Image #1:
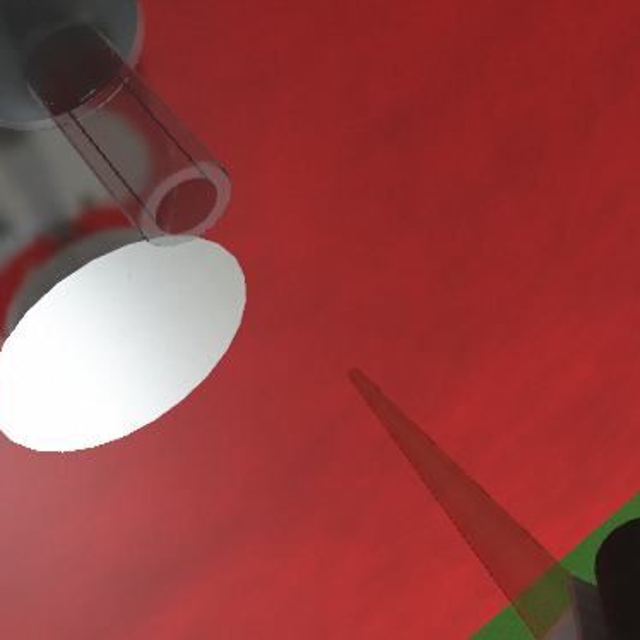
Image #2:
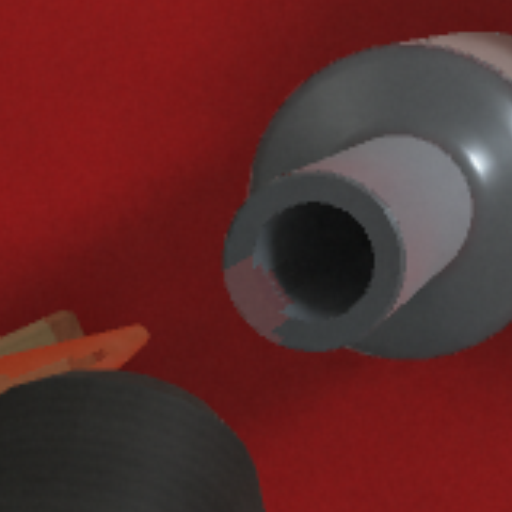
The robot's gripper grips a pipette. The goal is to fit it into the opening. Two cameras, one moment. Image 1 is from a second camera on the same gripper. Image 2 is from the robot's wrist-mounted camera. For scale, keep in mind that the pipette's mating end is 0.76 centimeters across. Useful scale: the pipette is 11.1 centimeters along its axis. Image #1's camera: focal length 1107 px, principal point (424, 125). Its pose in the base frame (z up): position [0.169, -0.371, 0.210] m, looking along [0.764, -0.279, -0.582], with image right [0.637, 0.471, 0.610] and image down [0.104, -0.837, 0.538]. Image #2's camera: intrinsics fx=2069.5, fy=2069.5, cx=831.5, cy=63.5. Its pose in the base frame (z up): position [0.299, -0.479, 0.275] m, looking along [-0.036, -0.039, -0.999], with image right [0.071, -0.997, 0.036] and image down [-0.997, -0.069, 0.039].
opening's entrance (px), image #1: (186, 206)
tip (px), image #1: (352, 371)
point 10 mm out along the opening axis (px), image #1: (220, 246)
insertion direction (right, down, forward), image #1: [-0.61, -0.54, 0.58]
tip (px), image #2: (136, 336)
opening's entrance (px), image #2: (313, 261)
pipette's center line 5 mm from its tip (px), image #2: (113, 348)
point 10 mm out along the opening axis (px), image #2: (286, 278)
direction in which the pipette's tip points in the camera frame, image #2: [-0.04, -0.02, 1.00]
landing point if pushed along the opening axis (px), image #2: (278, 255)
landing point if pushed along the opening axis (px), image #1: (196, 190)
